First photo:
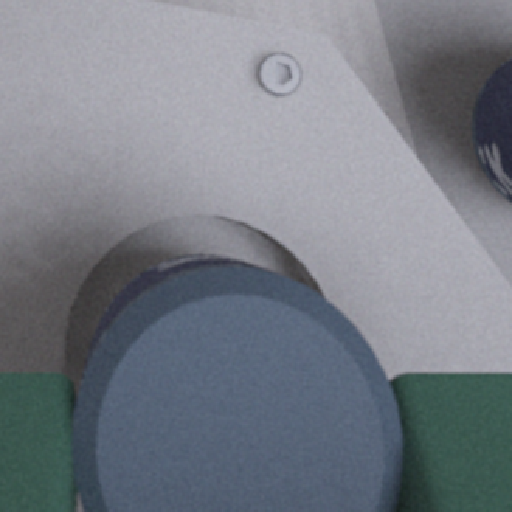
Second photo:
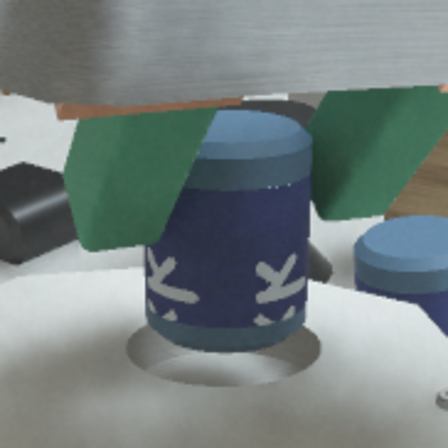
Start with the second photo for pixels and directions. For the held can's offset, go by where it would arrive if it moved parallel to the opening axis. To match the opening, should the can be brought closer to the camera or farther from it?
Farther
